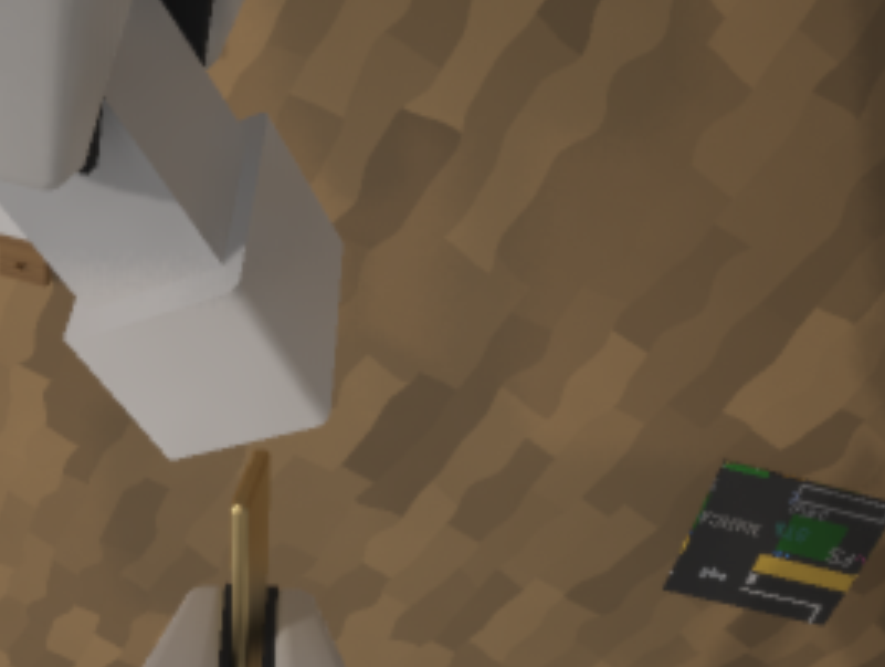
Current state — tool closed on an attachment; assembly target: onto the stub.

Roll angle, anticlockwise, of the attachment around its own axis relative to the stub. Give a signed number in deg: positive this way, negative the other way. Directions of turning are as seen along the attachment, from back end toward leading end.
8.2
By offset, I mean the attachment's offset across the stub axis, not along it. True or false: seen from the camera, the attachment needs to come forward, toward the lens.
False
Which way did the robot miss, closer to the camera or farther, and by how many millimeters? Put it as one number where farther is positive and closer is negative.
-1.0 mm
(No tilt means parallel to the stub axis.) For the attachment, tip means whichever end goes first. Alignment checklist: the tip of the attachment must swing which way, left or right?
left
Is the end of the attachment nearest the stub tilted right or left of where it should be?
right
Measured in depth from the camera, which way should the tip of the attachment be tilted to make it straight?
Toward the camera
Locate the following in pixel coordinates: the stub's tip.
(250, 476)
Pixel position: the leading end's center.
(260, 346)
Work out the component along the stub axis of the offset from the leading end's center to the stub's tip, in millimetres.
15.8 mm
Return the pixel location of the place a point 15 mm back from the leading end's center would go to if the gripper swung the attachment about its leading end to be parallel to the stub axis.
(261, 176)
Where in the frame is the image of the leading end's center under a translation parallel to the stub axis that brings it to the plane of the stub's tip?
(258, 485)
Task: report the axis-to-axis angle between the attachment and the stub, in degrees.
27.6 deg
